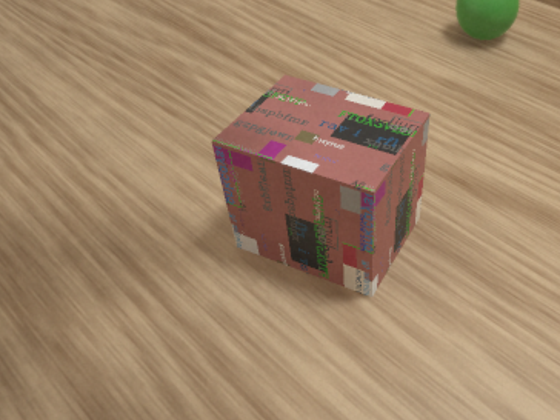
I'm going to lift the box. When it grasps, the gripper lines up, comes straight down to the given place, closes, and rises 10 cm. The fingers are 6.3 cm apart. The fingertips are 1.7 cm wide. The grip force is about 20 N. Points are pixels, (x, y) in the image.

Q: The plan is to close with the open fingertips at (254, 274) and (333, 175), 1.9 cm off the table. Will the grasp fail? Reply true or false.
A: true
